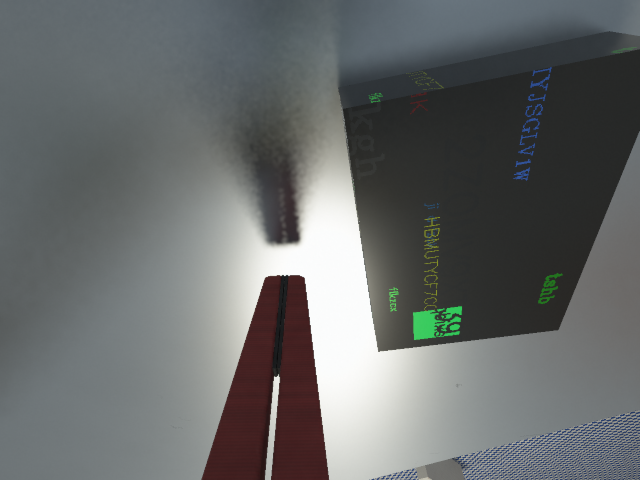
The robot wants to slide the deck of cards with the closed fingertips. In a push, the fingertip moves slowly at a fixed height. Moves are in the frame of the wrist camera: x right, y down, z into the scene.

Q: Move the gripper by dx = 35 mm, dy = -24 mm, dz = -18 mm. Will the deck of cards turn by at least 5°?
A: Yes.

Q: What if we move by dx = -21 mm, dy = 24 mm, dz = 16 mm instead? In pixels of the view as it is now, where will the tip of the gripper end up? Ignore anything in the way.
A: (232, 339)

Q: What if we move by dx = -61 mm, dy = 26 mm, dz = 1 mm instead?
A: (92, 360)

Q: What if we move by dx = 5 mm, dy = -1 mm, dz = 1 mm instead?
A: (300, 276)
